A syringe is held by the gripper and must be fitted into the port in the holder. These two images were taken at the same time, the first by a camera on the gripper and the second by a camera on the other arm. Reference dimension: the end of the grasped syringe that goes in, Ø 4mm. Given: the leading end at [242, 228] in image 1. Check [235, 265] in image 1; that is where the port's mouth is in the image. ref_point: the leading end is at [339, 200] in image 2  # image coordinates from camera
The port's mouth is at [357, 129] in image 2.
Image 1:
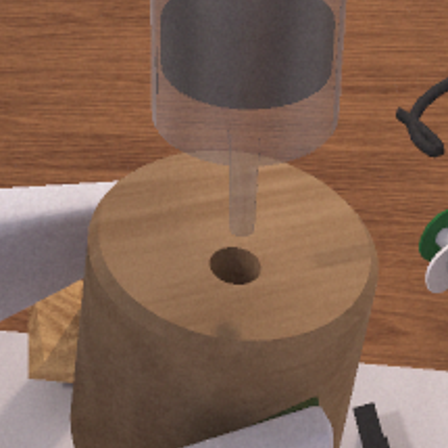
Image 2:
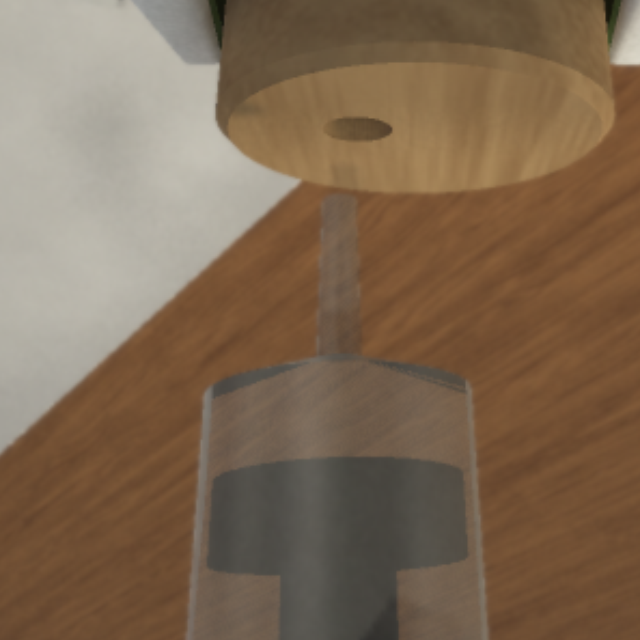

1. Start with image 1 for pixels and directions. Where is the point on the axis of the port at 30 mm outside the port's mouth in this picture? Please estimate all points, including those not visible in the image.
[267, 68]

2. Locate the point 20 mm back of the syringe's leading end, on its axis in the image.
[245, 93]

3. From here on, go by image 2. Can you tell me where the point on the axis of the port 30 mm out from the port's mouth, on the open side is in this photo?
[348, 459]

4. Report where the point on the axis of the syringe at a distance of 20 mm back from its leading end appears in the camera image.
[339, 422]

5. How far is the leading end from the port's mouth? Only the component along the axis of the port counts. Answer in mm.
7.4 mm

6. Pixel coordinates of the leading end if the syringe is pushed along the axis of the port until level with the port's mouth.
[342, 126]

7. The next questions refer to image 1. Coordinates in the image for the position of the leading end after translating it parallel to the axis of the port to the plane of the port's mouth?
[234, 274]

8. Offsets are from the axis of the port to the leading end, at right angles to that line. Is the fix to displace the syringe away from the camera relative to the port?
Yes

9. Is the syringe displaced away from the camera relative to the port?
No

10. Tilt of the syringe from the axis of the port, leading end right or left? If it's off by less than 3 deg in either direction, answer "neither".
right

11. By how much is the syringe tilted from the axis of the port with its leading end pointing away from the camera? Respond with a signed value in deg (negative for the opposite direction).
+1

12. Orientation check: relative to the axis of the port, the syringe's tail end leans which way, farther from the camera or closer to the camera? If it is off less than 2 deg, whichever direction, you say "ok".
ok
